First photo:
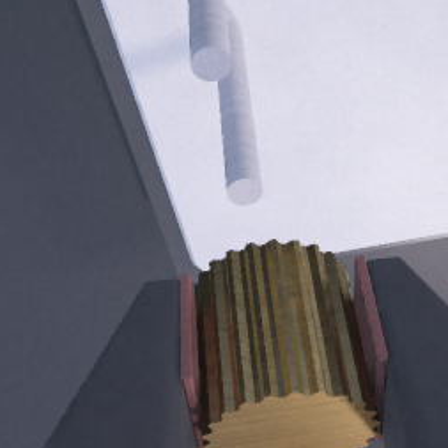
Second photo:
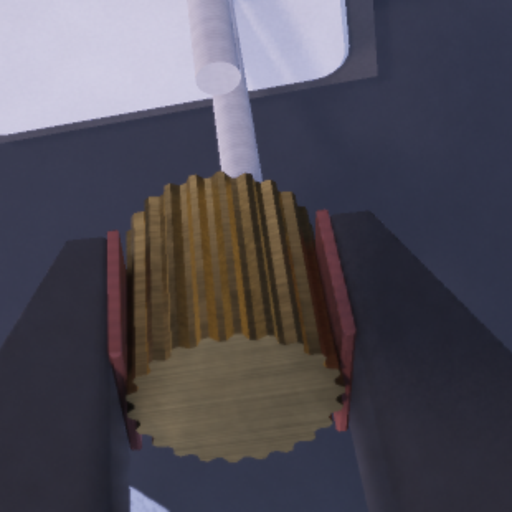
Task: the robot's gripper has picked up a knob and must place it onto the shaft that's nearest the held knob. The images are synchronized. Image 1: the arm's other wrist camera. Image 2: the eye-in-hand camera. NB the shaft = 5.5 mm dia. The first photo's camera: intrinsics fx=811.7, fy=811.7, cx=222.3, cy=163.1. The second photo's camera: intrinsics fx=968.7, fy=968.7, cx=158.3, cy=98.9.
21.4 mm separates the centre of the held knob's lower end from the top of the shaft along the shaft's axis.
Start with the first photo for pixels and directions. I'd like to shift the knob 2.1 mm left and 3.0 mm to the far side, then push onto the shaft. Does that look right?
No. Swing the knob's back end 6 deg to the near side, pivoting on its leading end. Then make that move, and slide it straight on.
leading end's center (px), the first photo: (270, 287)
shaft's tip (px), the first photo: (244, 192)
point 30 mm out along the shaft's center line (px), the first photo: (262, 359)
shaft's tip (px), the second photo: (218, 78)
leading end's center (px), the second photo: (219, 239)
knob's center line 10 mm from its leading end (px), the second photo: (226, 314)
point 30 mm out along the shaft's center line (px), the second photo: (246, 289)
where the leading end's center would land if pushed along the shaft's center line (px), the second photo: (202, 98)
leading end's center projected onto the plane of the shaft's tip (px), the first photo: (256, 176)
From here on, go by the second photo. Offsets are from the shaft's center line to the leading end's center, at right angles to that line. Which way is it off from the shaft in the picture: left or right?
Left
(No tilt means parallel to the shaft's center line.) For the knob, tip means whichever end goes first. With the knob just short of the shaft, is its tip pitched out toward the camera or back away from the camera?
Back away from the camera
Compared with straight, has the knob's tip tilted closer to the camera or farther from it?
Farther from the camera.
